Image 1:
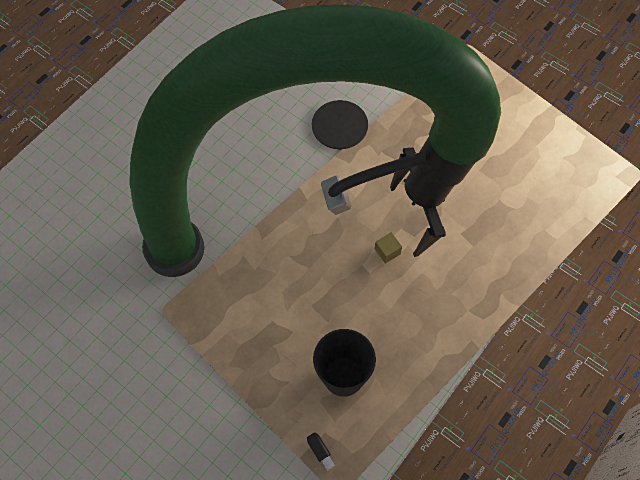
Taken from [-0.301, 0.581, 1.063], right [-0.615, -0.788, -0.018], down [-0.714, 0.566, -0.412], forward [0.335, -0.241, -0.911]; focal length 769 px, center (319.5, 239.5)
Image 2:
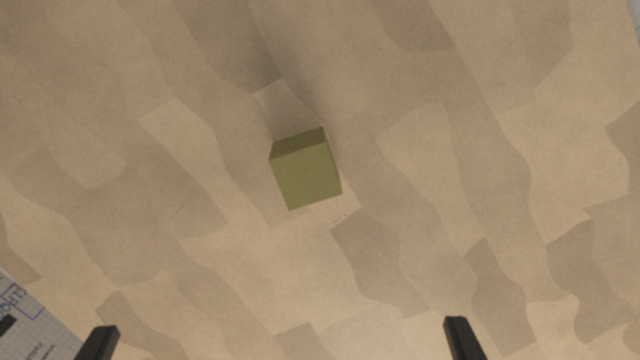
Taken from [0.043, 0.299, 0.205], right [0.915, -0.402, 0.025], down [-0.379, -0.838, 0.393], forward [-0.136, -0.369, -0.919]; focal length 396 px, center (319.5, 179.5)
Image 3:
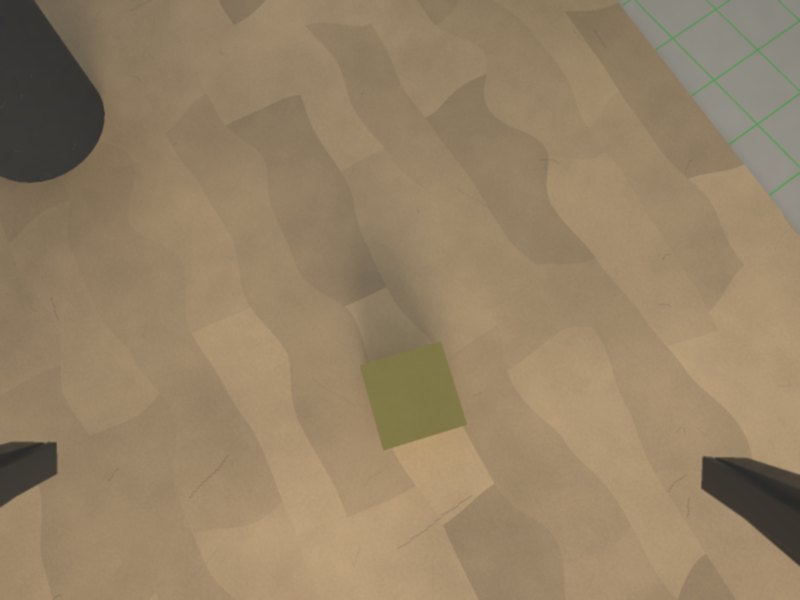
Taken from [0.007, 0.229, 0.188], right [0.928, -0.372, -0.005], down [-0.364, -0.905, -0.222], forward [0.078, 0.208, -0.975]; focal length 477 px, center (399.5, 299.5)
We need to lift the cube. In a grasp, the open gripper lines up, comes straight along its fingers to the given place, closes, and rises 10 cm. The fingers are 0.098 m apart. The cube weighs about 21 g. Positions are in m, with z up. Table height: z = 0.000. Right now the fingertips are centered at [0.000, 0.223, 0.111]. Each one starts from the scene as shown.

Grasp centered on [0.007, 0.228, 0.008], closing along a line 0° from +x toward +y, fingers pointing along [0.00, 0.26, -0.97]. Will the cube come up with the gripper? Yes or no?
Yes

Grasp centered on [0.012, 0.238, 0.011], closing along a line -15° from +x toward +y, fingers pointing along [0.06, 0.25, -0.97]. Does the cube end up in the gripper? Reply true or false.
true

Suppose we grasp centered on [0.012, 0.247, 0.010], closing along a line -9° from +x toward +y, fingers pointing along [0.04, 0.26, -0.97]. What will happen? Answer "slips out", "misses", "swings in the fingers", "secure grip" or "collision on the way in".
secure grip

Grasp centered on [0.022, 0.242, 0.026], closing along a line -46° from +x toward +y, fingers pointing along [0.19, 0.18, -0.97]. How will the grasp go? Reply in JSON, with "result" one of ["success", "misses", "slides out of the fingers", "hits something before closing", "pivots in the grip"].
{"result": "slides out of the fingers"}

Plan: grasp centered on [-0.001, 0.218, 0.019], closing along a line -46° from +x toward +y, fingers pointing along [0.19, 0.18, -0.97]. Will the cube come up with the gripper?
No

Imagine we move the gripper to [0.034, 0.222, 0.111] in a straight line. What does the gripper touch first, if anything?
Nothing

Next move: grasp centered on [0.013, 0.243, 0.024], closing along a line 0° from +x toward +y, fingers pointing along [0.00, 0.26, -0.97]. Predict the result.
It's held firmly, and lifts cleanly.

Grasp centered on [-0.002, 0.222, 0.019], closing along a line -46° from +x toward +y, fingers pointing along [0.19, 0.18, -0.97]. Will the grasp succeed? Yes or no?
No
